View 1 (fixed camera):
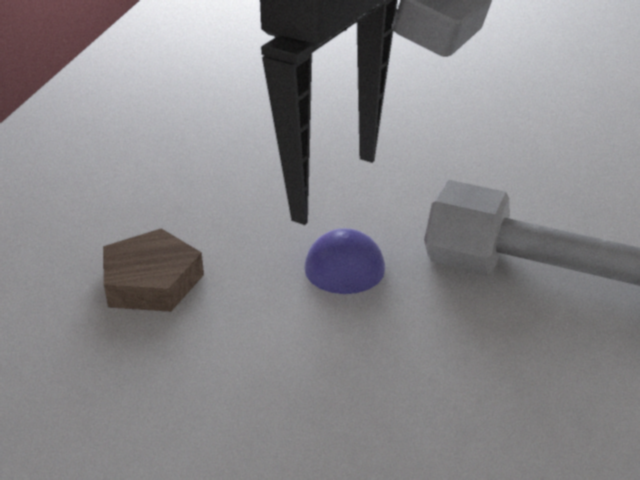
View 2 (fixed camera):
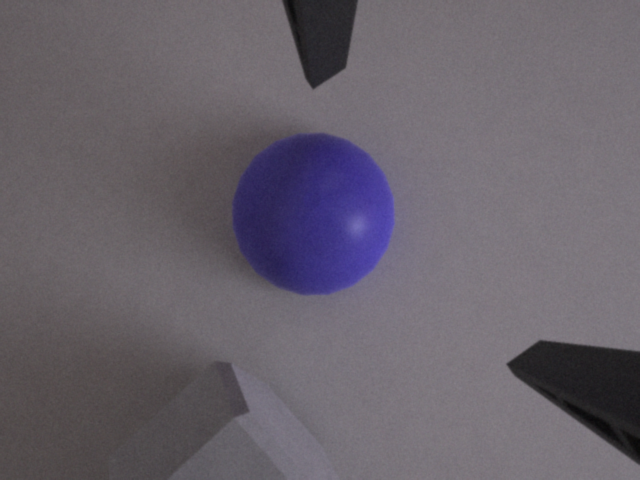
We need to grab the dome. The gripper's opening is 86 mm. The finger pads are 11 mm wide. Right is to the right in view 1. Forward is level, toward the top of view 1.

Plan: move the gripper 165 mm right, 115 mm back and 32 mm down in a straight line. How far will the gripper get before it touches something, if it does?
About 57 mm
